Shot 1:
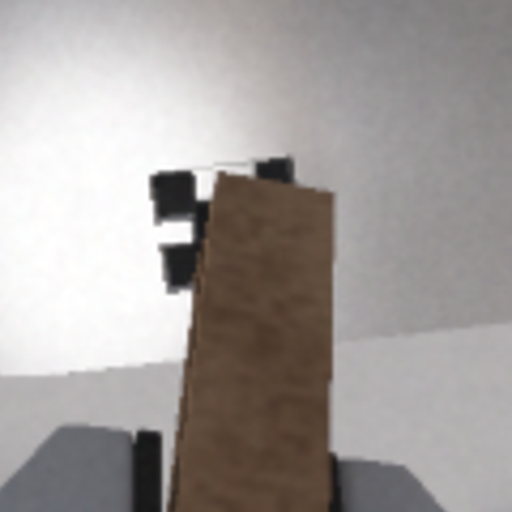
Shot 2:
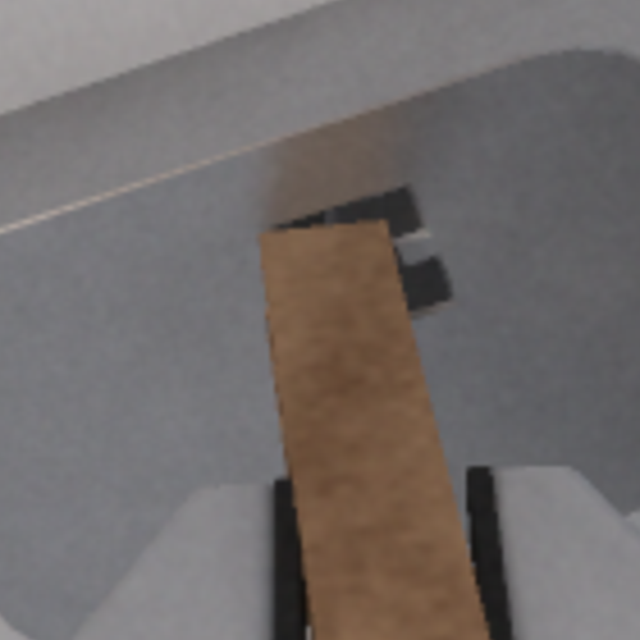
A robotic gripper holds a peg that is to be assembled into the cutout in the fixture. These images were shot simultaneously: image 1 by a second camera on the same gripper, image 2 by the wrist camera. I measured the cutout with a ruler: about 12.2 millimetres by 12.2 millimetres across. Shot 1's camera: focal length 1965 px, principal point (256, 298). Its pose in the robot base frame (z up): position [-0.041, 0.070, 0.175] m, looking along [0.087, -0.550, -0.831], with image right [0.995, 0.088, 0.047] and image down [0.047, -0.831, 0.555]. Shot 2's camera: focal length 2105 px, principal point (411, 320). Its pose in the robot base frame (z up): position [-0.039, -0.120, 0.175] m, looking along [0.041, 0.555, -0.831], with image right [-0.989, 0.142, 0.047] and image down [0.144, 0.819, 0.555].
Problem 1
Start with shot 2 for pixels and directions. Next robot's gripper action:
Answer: Tilt the peg's back end 5° to the left, pivoting on its tip. Turn it 17° anticlockwise, as seen from its back end. Shift the peg 3.2 mm to the right and 0.7 mm toward the viewer. Then slide it straight in.
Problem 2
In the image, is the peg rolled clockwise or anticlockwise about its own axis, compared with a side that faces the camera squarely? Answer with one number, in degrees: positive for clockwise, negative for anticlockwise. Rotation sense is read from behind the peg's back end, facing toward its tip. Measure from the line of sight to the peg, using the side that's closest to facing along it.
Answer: 6
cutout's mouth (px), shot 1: (227, 226)
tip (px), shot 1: (264, 230)
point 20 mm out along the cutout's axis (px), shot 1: (236, 353)
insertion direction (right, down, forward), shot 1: [-0.05, -0.55, 0.83]
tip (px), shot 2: (326, 281)
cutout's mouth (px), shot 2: (363, 268)
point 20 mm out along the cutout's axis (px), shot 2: (370, 405)
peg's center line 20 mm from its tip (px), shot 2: (350, 411)
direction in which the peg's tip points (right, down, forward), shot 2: [-0.13, -0.52, 0.84]
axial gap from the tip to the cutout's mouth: 0.8 mm
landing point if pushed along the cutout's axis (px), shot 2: (325, 276)
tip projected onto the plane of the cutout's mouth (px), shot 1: (264, 226)
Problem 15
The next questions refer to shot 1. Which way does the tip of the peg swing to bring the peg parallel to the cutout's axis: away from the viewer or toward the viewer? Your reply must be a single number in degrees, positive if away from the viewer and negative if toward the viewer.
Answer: 0
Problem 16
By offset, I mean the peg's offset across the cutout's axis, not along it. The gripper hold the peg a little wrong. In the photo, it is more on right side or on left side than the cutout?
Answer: Right side
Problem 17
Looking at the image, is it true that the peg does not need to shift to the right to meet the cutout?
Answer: Yes
